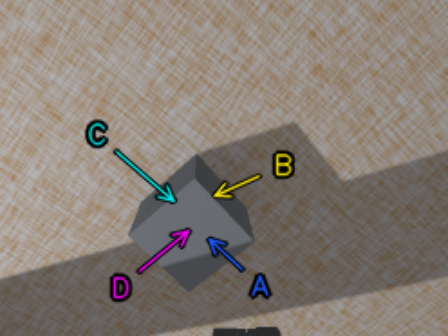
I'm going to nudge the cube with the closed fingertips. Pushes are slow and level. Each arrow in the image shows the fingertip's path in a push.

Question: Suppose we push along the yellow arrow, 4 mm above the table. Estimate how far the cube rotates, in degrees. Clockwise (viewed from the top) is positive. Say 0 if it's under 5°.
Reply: 0

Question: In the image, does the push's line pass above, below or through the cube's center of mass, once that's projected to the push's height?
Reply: Through it

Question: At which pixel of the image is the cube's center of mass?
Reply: (192, 220)

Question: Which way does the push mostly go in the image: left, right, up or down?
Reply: left
